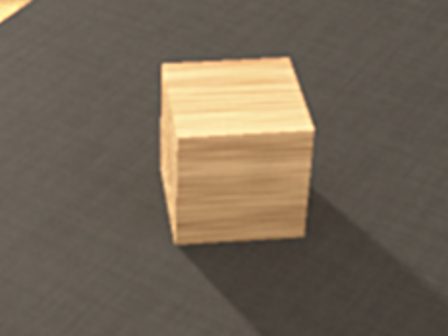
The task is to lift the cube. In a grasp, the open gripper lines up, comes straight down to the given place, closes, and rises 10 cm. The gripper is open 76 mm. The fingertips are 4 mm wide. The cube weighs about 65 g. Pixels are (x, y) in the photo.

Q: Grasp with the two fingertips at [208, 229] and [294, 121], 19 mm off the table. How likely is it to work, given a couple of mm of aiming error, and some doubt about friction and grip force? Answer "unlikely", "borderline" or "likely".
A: borderline
